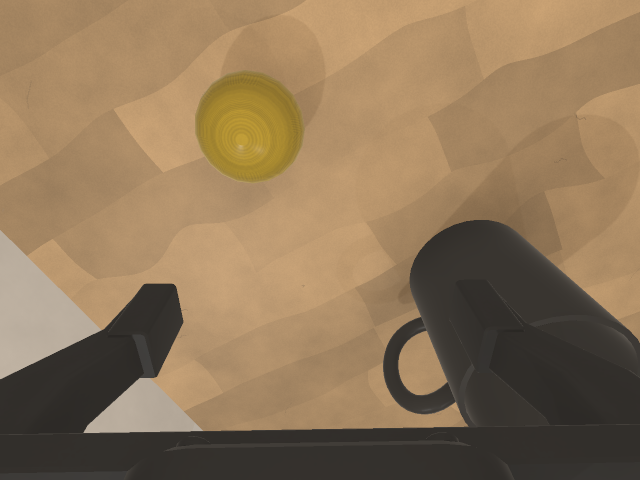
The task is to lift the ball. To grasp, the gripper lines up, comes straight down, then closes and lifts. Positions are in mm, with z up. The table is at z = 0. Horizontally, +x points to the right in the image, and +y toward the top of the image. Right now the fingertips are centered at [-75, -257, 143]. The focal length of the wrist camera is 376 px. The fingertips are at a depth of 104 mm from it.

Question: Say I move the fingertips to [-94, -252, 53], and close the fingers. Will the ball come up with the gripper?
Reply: No.

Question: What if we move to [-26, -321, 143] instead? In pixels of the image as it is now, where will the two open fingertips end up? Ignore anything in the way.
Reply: [349, 449] and [559, 446]
